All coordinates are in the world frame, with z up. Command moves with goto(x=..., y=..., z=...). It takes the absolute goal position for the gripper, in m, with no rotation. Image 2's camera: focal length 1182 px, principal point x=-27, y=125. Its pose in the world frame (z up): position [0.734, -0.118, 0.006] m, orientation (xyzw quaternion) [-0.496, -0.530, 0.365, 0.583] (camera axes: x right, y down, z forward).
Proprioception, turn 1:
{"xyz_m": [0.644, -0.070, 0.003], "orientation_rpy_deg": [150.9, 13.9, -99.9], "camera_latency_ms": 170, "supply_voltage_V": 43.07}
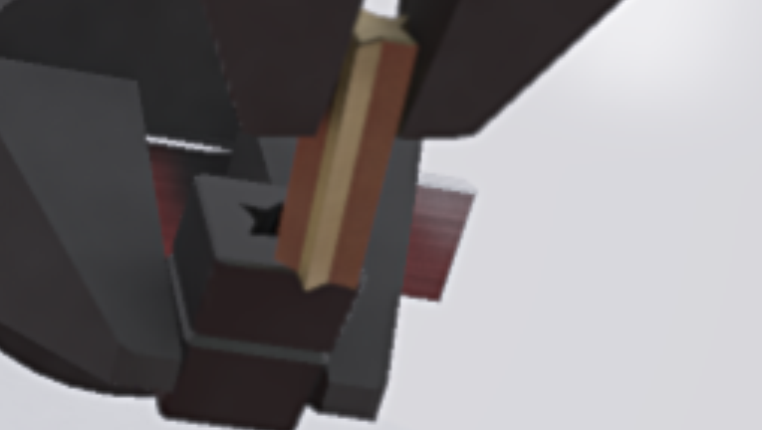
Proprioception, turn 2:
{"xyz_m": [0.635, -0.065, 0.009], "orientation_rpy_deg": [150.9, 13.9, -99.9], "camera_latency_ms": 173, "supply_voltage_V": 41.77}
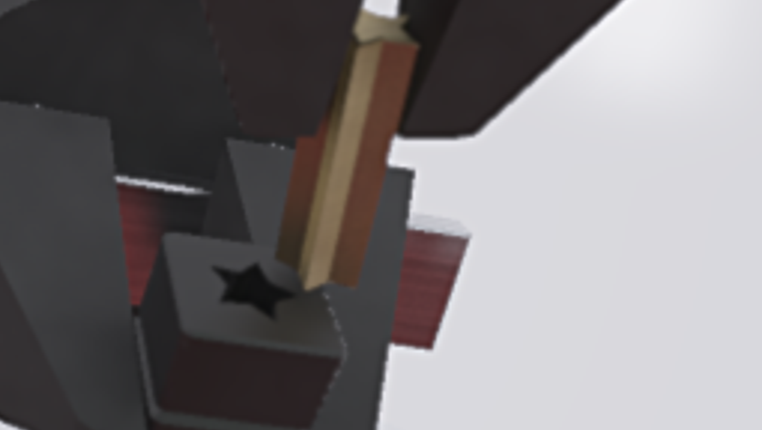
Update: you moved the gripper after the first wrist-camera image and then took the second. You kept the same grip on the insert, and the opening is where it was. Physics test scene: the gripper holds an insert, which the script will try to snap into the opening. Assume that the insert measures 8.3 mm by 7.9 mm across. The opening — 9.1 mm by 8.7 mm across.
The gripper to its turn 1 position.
goto(x=0.644, y=-0.070, z=0.003)
